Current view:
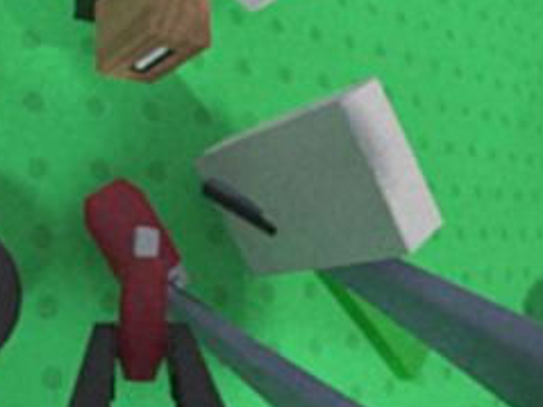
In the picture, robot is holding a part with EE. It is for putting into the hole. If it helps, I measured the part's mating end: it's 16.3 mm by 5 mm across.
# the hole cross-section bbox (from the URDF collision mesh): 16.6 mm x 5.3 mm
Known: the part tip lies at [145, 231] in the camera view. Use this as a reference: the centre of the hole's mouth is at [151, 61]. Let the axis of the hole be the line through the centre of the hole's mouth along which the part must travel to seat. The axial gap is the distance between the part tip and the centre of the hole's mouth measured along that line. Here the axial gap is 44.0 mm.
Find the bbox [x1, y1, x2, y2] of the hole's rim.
[126, 46, 178, 74]
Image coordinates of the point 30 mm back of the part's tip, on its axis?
[139, 362]
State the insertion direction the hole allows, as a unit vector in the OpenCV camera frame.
[0.00, -0.99, 0.12]
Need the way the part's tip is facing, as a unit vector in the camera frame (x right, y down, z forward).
[0.04, -1.00, 0.03]
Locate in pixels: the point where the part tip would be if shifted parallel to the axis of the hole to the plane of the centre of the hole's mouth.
[143, 54]
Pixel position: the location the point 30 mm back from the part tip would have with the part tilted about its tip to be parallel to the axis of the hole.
[145, 363]
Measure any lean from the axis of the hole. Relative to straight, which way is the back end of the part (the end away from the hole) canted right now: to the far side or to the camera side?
Far side
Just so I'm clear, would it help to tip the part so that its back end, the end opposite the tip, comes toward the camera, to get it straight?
Yes
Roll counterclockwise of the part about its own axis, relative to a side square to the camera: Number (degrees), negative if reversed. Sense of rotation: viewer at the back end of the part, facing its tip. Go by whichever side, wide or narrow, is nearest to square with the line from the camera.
-2
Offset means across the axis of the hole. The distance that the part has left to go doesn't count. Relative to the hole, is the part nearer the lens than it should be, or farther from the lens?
Nearer
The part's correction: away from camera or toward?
Away from the camera.
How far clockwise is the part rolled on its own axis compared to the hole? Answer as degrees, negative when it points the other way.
-28
